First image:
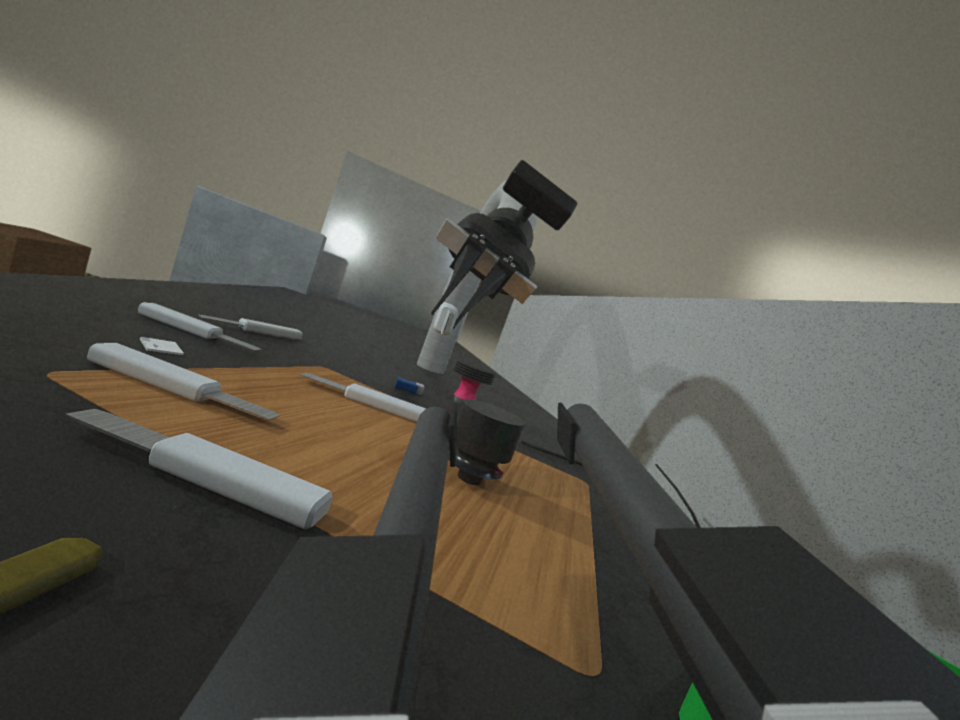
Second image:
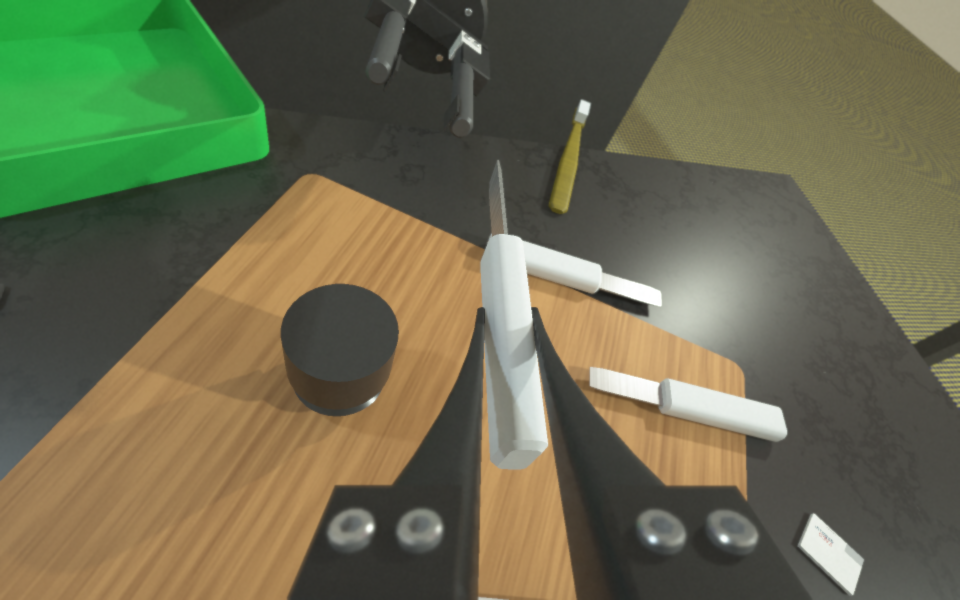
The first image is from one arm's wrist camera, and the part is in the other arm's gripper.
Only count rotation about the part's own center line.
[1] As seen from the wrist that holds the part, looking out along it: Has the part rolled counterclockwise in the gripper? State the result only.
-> No

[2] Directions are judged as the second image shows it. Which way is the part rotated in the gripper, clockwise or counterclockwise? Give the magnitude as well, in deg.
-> Clockwise, 16 deg

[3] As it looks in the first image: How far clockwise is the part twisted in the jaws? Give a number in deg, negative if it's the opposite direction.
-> -16
